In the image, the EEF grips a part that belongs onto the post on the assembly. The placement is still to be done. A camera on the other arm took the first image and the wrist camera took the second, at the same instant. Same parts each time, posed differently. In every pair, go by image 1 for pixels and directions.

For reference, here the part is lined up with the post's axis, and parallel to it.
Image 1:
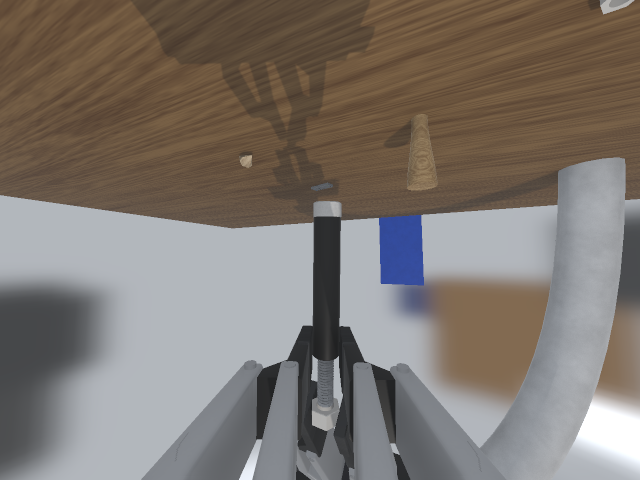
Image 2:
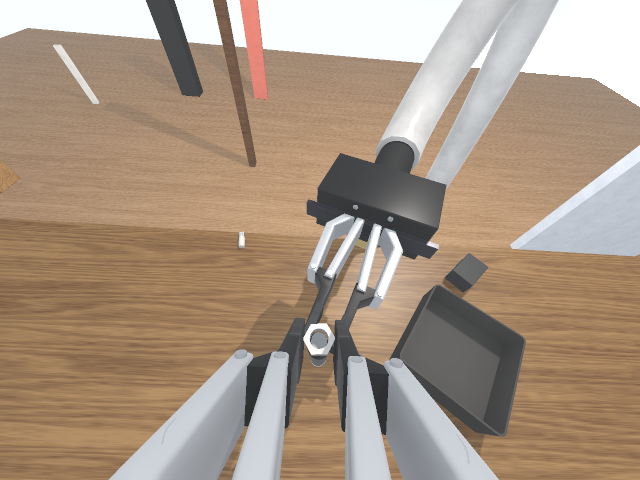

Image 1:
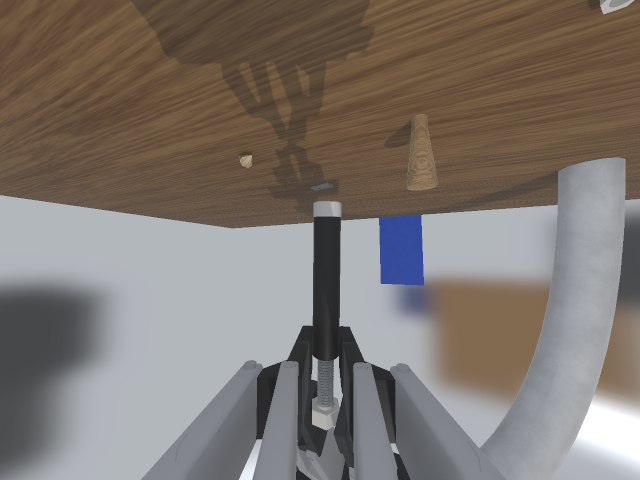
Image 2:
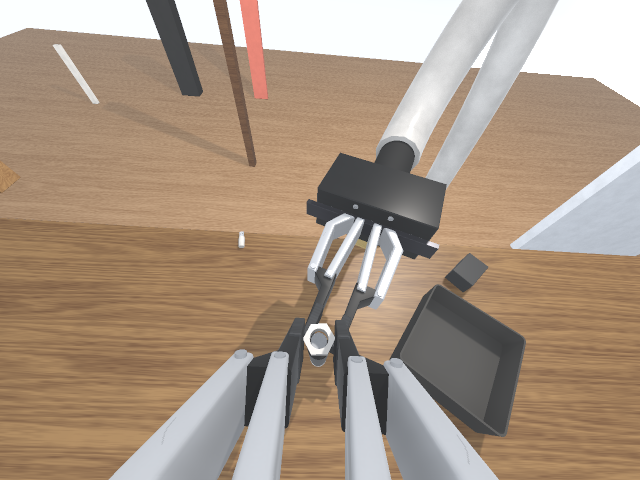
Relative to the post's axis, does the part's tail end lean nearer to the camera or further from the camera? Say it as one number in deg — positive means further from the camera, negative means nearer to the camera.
0
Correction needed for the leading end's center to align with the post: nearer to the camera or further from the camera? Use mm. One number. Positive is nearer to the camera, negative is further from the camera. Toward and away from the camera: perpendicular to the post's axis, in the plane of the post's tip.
-0.1
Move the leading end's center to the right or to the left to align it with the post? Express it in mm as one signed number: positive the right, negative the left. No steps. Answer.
0.0

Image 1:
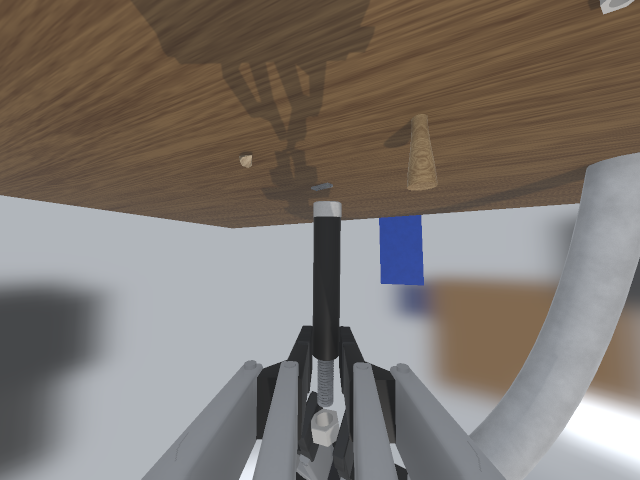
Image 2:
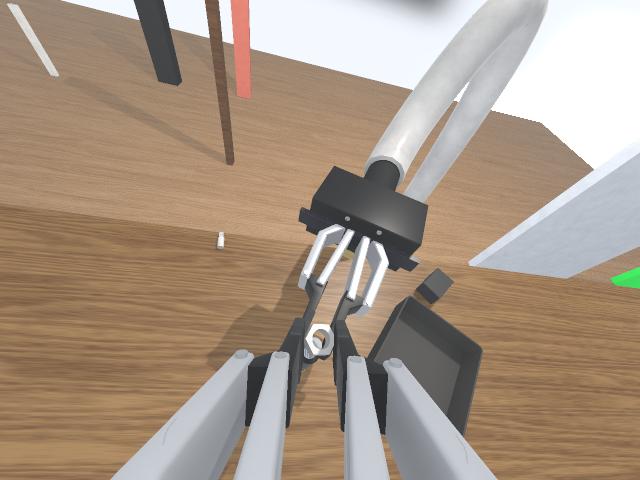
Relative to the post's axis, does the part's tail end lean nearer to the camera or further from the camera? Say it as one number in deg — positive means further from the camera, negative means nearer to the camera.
-1
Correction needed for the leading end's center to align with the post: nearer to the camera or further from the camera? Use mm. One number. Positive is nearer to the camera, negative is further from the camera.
-1.3
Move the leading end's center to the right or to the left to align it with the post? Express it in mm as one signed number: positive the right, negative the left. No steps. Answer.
0.5

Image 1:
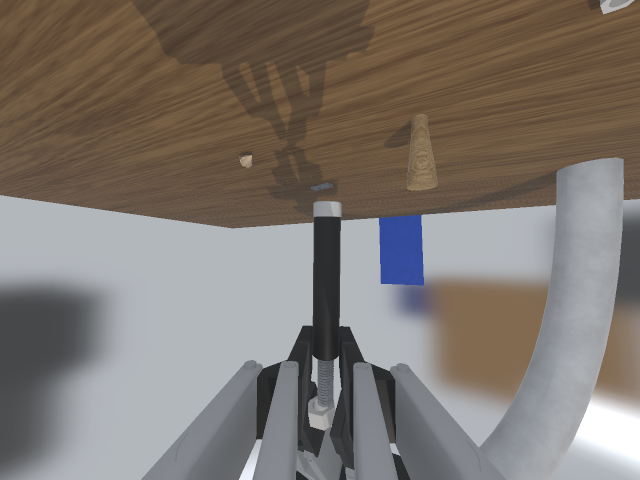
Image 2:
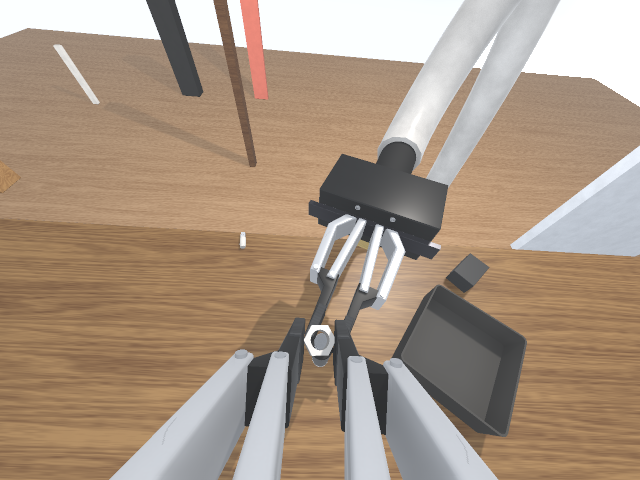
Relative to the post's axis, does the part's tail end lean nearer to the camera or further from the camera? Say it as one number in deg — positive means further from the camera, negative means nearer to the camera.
2
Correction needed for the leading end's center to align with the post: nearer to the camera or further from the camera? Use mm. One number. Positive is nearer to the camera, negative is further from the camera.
0.7
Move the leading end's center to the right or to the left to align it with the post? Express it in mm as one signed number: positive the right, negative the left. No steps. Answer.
2.5
